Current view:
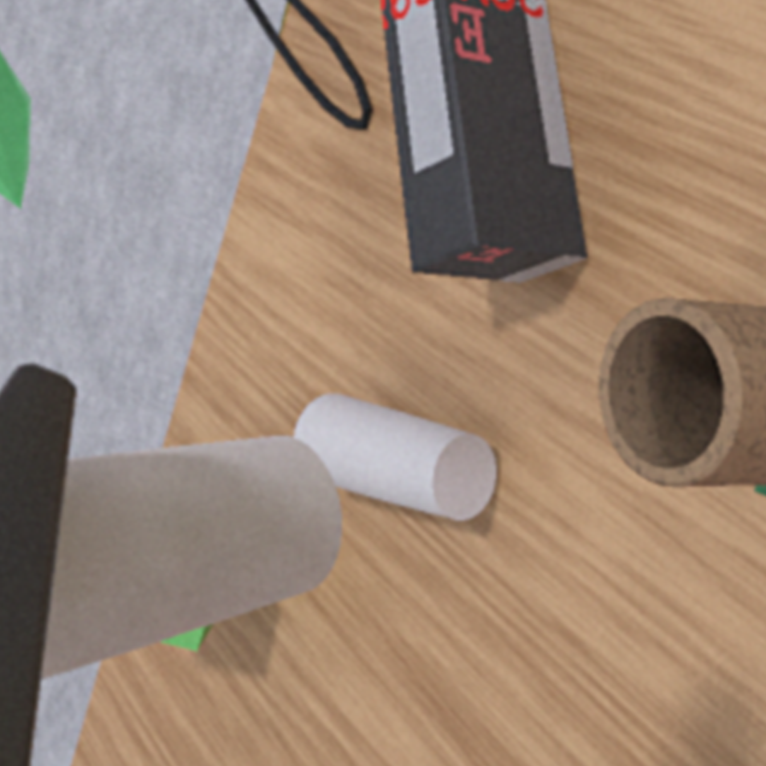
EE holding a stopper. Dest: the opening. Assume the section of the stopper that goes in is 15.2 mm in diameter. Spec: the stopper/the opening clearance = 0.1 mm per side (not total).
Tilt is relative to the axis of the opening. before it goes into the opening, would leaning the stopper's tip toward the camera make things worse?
no
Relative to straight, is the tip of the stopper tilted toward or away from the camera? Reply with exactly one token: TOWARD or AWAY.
AWAY
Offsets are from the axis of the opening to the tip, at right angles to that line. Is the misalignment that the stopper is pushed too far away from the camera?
Yes
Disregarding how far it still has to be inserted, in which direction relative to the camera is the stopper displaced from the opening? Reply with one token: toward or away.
away
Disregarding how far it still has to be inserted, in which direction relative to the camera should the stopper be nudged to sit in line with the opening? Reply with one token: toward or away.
toward
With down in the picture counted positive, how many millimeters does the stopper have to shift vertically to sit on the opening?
-11 mm
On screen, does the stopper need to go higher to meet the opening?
Yes
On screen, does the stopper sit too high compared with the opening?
No
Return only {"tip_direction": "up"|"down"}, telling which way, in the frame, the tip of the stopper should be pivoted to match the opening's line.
{"tip_direction": "down"}
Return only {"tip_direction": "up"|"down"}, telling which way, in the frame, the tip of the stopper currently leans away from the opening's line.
{"tip_direction": "up"}
